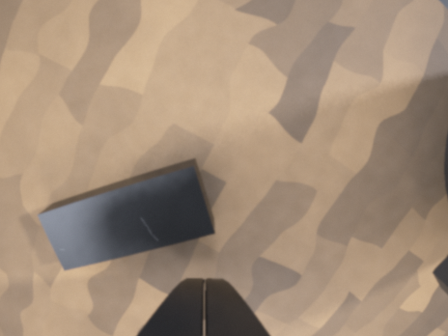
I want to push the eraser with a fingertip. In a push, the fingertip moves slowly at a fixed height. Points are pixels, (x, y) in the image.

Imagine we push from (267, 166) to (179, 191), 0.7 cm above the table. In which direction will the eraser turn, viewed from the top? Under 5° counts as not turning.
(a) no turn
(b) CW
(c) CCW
a
